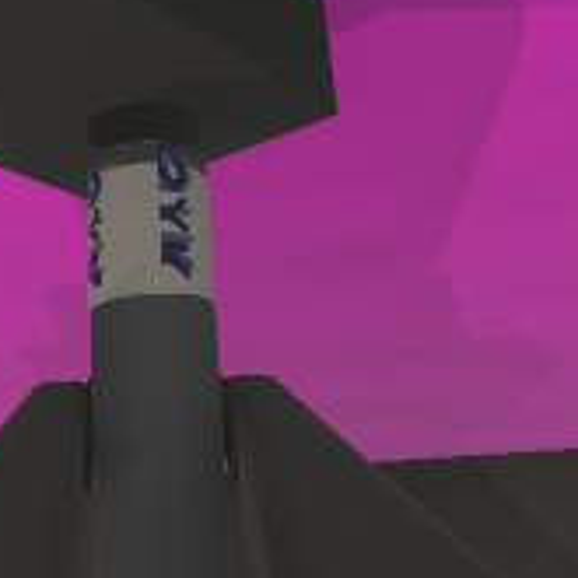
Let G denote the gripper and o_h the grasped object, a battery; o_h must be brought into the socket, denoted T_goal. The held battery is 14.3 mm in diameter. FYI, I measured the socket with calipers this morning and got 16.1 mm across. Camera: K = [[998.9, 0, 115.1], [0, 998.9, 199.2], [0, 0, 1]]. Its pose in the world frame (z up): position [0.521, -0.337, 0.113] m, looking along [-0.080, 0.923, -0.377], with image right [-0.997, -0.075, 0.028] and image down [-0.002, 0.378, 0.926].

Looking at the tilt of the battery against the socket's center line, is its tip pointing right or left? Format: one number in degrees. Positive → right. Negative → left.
0.0
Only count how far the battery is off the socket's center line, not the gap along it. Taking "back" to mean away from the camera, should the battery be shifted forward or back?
back
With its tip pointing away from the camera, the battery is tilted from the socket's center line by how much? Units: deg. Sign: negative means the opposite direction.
0.0
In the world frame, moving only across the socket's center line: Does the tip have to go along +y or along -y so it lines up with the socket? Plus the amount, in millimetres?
+y, 6.0 mm
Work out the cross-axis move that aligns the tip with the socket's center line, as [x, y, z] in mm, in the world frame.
[-0.8, 6.0, 0.0]
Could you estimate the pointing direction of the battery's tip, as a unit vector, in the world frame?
[0.00, 0.00, -1.00]
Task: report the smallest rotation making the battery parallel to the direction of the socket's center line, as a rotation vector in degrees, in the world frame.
[0, 0, 0]
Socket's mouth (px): (145, 131)
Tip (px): (146, 164)
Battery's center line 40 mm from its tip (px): (161, 508)
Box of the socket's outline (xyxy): [83, 102, 207, 156]
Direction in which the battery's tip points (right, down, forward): [-0.03, -0.93, 0.38]
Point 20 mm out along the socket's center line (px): (151, 278)
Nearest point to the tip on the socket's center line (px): (147, 183)
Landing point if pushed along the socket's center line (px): (144, 109)
